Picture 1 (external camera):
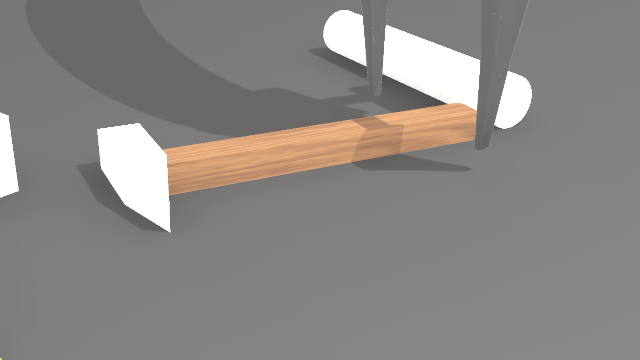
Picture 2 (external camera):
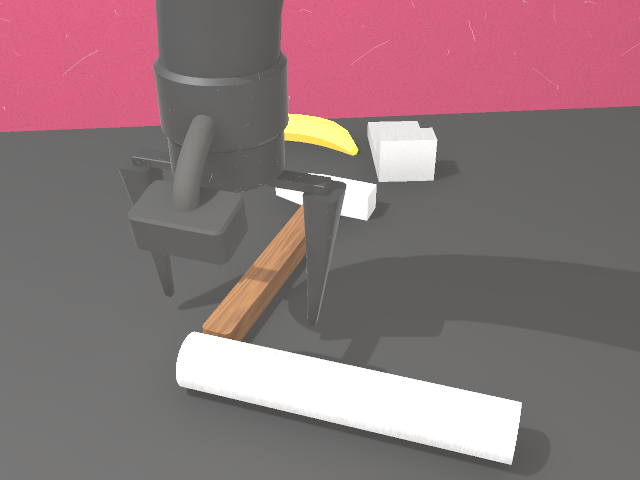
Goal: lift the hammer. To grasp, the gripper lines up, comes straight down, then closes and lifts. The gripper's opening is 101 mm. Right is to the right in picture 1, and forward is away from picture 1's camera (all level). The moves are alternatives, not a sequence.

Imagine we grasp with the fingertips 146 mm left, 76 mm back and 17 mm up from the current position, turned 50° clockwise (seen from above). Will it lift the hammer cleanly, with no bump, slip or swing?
No.

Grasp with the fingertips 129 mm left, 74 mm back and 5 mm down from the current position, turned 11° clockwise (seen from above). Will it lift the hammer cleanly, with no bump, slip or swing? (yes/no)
yes

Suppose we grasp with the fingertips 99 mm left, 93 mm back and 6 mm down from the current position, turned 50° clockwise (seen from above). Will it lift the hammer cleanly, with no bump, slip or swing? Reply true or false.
false

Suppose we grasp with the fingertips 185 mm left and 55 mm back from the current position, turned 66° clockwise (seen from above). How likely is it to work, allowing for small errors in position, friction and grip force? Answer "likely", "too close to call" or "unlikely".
unlikely

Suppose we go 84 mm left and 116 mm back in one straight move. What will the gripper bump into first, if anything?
The hammer

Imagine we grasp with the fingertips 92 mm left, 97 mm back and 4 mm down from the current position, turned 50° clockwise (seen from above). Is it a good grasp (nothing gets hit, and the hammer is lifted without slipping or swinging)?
No.

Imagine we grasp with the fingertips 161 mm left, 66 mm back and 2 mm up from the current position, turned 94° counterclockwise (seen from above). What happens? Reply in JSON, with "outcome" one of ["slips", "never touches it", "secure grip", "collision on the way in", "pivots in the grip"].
{"outcome": "secure grip"}

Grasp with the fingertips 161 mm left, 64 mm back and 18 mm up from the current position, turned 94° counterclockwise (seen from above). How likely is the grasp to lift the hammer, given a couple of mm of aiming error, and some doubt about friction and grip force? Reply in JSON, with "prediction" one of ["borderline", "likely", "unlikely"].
{"prediction": "unlikely"}

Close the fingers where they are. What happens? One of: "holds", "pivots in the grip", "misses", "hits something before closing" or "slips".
pivots in the grip

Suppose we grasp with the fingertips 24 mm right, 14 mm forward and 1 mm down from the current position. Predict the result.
It swings in the fingers, since they grip too far from its center of mass.
